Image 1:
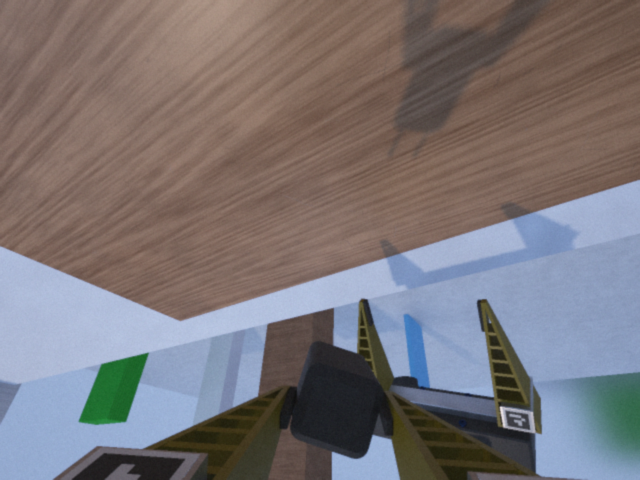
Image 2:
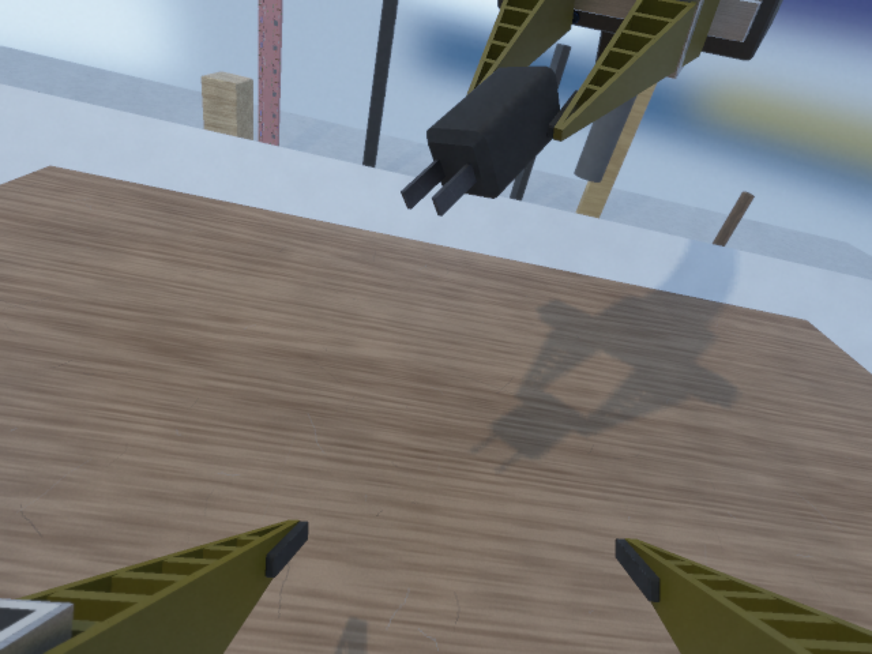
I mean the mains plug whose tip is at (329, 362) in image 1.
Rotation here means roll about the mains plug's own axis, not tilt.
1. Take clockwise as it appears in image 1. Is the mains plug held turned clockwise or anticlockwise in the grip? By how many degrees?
16 degrees clockwise
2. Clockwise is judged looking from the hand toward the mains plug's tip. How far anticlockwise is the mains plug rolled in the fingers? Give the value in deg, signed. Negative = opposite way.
-16
